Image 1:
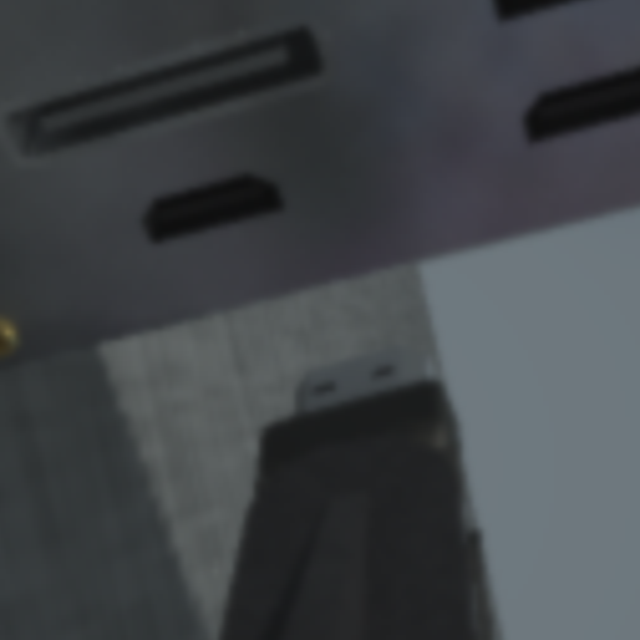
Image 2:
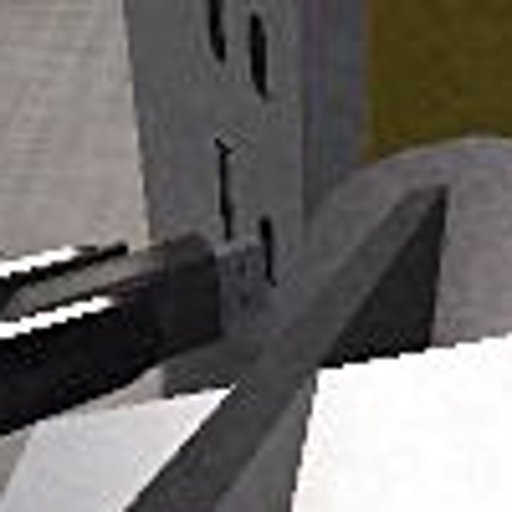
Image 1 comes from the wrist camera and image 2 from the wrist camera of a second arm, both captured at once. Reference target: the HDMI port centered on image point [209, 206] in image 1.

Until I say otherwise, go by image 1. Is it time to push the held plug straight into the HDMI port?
Not yet. Tilt the held plug's back end 4° farther from the camera, pivoting on its leading end. Roll it 3° clockwise, as seen from its back end. Move the held plug 16.2 mm left and 11.4 mm closer to the camera. Then push it straight in.
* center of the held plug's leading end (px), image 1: (361, 373)
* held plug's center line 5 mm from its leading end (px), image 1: (360, 402)
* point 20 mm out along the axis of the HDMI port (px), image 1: (194, 327)
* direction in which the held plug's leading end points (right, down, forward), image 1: [0.05, -0.62, 0.78]
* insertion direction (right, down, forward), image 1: [0.02, -0.68, 0.73]
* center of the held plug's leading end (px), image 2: (260, 269)
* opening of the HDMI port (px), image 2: (266, 249)
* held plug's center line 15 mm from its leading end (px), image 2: (178, 297)
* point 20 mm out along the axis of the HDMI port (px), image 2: (169, 288)
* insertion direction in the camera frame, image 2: [0.79, -0.39, 0.48]
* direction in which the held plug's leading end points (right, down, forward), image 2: [0.83, -0.35, 0.43]
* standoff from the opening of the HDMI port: 11.2 mm
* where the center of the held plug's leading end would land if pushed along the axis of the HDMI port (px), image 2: (316, 246)
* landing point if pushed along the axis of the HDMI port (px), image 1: (361, 306)
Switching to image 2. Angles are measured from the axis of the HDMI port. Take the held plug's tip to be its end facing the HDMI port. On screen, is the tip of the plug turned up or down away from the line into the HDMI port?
down
